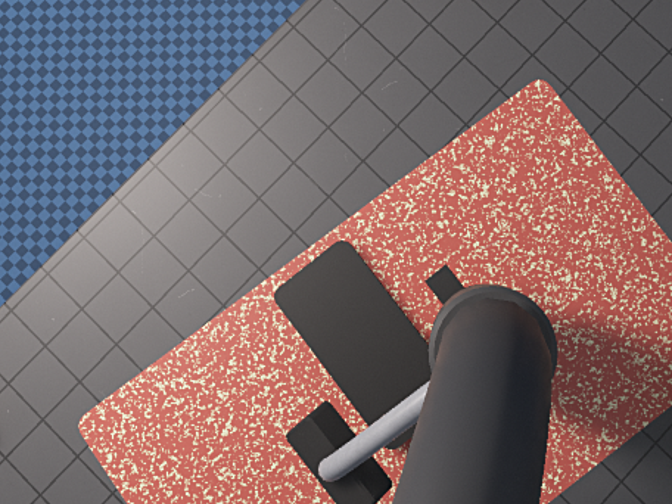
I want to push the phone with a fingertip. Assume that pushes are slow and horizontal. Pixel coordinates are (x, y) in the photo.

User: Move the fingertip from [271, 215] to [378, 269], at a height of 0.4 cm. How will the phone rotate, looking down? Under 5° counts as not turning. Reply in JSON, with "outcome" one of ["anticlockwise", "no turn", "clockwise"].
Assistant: {"outcome": "clockwise"}
